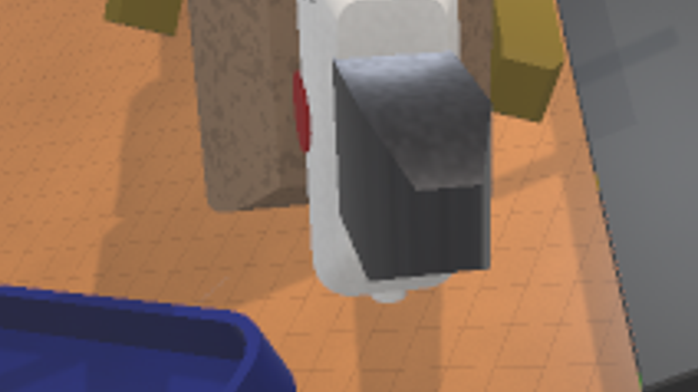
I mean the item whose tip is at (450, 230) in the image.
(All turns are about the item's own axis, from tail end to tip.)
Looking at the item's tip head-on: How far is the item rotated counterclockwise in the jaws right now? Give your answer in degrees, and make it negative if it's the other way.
16
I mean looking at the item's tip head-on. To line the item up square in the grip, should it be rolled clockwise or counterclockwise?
clockwise
